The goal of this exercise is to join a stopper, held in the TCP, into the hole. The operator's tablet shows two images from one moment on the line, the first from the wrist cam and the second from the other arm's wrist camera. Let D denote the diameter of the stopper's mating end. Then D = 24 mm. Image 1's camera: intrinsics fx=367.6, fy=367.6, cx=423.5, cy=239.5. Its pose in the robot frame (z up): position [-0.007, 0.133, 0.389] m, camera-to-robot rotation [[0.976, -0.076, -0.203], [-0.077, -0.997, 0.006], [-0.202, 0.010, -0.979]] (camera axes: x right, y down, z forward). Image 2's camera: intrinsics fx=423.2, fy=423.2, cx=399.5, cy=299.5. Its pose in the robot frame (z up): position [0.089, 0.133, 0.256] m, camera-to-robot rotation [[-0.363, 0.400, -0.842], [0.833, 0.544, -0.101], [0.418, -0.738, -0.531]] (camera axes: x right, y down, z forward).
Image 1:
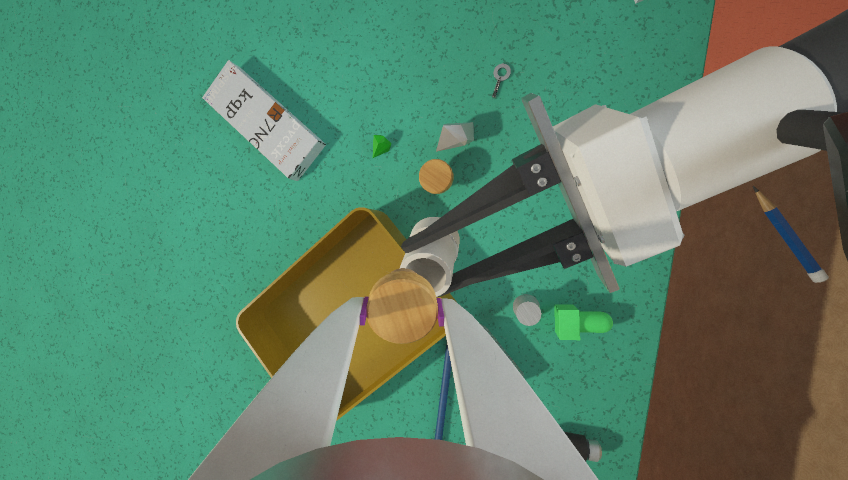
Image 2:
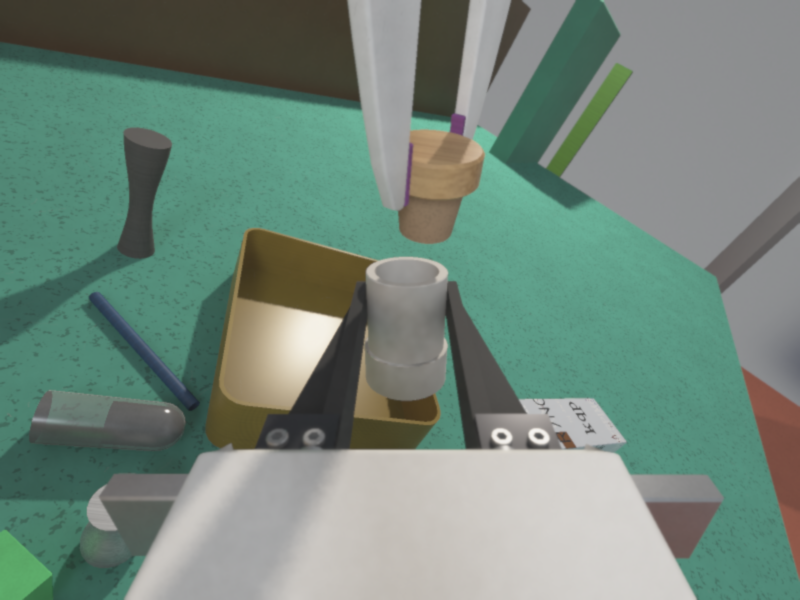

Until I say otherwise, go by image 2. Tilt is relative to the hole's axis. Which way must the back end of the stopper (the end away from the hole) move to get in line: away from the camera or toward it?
Away from the camera
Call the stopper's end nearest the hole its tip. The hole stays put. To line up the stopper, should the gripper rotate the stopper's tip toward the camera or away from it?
Rotate the tip 14° toward the camera.
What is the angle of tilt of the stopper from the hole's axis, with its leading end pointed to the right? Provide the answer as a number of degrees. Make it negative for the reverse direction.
-4
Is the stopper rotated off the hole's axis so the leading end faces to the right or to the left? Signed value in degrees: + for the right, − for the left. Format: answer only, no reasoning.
-4
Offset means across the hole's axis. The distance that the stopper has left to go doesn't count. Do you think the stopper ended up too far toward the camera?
No
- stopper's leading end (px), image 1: (403, 285)
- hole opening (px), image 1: (425, 276)
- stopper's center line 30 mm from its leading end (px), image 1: (402, 311)
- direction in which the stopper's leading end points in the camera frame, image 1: [-0.04, -0.29, 0.96]
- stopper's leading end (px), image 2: (425, 229)
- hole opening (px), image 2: (406, 270)
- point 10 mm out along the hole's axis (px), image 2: (407, 245)
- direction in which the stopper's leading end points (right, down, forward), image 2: [-0.06, 0.76, 0.64]
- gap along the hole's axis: 13.8 mm
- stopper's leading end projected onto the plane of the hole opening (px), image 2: (424, 263)
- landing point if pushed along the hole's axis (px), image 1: (407, 271)
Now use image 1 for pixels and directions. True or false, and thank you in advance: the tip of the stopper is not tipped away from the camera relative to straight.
False
